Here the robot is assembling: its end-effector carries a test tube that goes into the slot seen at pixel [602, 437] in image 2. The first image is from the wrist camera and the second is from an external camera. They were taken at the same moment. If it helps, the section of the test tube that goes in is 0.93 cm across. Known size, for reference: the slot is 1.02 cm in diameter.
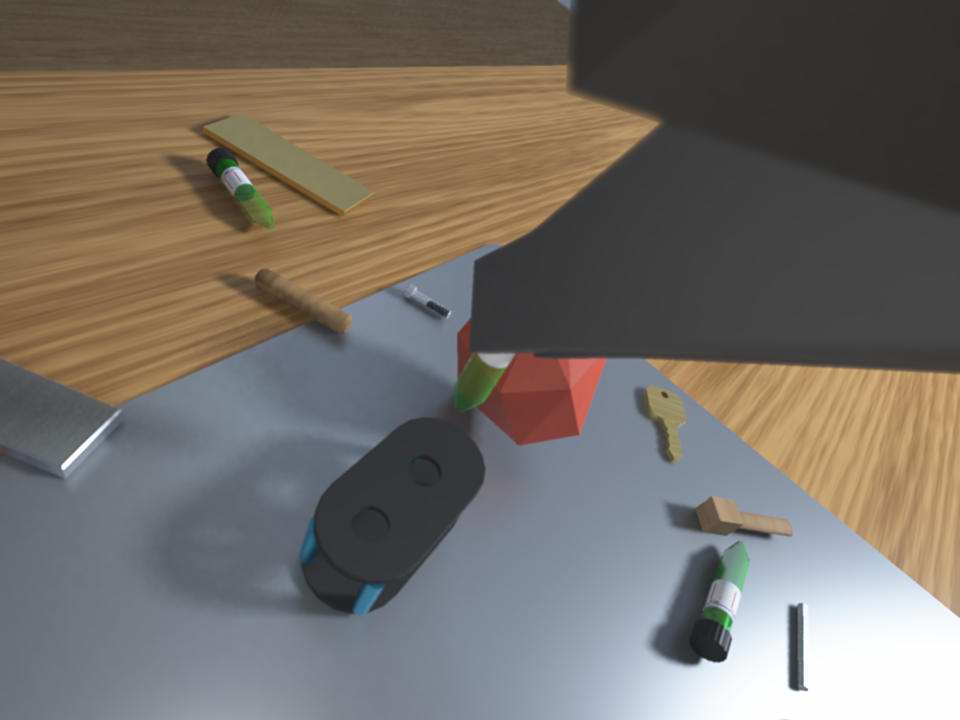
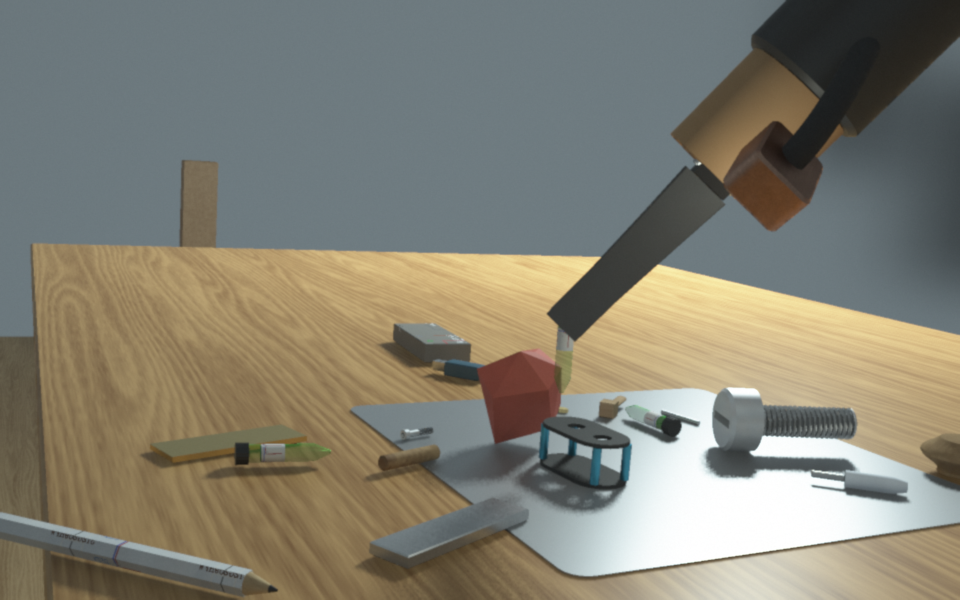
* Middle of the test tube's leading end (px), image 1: (459, 409)
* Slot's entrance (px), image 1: (370, 524)
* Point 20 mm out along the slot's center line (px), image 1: (389, 486)
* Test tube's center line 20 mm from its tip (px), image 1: (487, 364)
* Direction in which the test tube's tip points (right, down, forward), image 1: [-0.39, 0.65, 0.65]
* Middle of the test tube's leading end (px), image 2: (561, 392)
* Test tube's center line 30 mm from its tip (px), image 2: (565, 339)
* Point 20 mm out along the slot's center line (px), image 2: (605, 400)
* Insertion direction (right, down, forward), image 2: [-0.07, 0.99, 0.15]
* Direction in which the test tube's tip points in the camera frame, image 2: [-0.06, 0.99, 0.10]
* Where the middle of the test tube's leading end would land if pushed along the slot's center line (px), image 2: (559, 420)
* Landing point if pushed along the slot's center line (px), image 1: (441, 440)
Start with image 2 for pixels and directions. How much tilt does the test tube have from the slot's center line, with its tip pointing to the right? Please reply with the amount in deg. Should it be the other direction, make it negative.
0.6
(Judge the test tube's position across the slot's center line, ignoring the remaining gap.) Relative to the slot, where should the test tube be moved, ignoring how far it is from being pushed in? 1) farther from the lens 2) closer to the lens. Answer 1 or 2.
2
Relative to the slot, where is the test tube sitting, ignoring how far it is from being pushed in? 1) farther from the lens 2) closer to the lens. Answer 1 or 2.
1
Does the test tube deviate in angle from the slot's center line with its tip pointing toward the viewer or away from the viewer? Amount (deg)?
Toward, 2.7 degrees
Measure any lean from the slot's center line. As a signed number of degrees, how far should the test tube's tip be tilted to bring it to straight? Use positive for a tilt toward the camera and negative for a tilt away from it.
-2.7°
